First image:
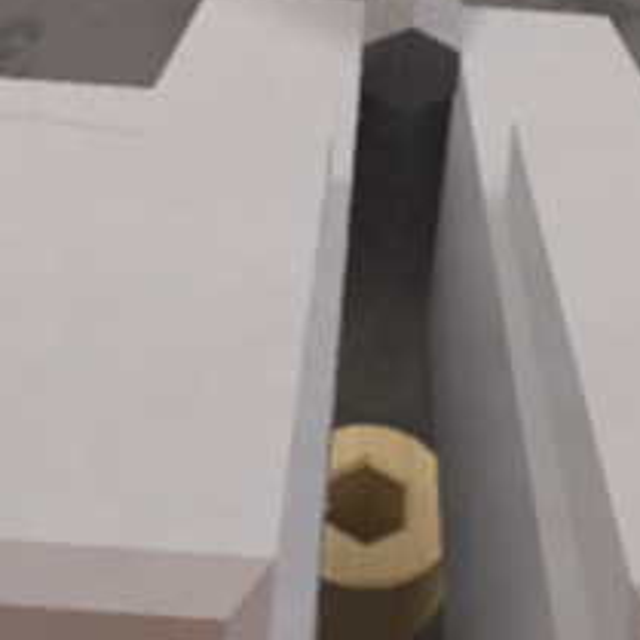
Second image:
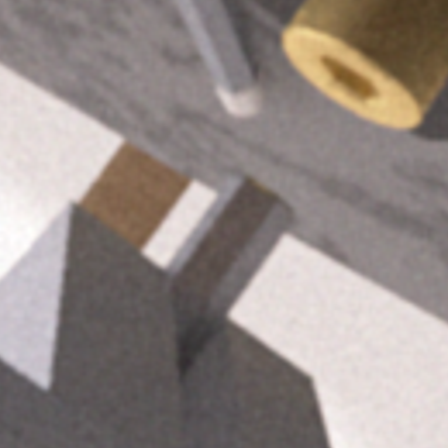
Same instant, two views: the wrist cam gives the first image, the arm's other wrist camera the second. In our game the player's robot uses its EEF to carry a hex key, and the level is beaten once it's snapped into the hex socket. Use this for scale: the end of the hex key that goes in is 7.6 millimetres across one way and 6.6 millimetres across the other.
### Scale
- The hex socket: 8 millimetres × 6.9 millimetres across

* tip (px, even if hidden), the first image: (376, 384)
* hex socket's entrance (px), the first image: (367, 499)
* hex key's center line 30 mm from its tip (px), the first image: (402, 115)
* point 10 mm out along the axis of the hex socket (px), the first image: (374, 428)
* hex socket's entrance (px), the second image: (348, 82)
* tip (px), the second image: (265, 193)
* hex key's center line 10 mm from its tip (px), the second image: (204, 279)
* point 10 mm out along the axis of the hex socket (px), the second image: (291, 166)
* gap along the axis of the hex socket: 13.2 mm
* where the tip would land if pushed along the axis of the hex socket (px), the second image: (340, 83)
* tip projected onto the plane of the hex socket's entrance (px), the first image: (367, 480)
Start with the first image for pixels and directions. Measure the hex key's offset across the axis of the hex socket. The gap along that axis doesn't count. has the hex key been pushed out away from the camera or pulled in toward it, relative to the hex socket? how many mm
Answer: pushed out away from the camera, 1.9 mm
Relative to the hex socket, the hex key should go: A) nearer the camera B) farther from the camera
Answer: A
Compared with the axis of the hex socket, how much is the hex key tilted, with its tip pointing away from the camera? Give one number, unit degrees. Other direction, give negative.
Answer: 0
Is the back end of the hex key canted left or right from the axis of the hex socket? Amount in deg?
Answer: 0 deg
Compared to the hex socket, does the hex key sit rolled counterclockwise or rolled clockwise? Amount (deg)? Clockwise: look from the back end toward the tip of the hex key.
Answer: clockwise, 1 deg
